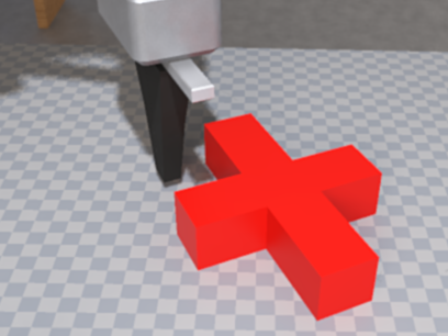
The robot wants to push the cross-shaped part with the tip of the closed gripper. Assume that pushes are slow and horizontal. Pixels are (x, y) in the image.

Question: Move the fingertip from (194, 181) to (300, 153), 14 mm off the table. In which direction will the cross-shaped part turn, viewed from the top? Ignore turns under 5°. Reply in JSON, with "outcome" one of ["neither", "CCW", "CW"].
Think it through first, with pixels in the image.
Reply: In the image, it goes mostly right.
The center of mass is at (279, 203).
The push's line passes above the center of mass.
Pushing right, above the center of mass, turns it clockwise.
Answer: {"outcome": "CW"}
